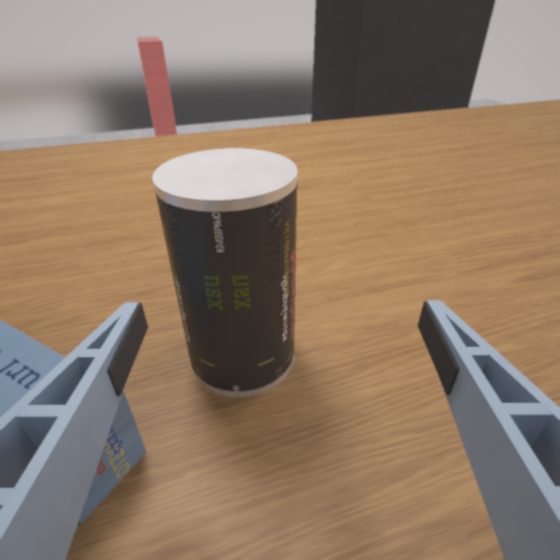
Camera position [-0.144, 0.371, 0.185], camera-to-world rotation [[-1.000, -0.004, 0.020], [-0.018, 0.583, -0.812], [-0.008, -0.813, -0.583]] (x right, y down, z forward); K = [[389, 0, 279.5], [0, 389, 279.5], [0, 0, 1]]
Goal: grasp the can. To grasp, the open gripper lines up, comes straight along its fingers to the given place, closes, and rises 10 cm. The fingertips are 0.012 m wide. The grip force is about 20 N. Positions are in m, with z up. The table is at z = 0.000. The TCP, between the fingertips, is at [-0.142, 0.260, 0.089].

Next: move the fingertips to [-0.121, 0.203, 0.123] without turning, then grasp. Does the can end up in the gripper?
Yes
